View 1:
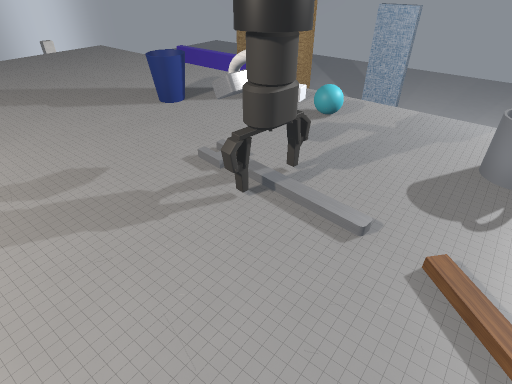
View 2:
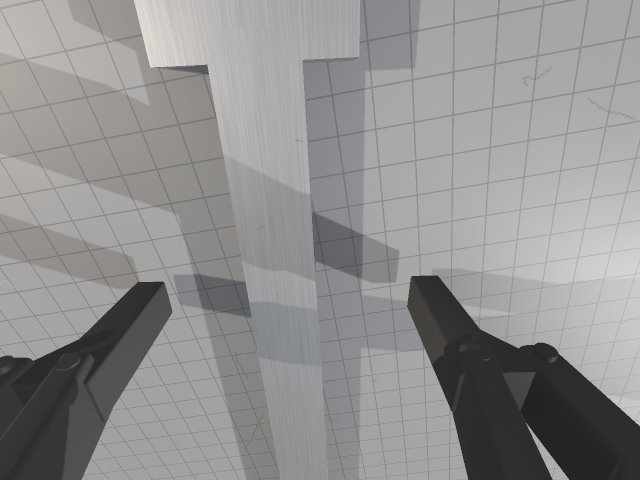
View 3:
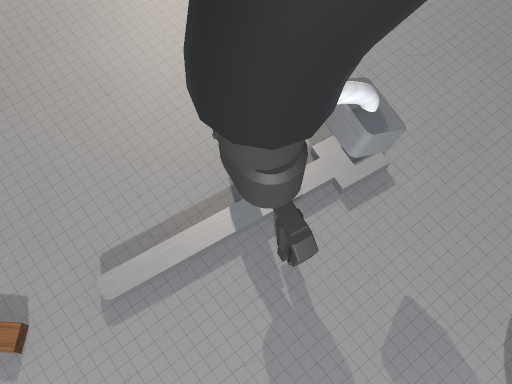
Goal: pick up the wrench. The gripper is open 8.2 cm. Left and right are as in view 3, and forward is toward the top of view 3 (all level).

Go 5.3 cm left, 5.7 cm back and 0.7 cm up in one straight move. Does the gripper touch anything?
No.
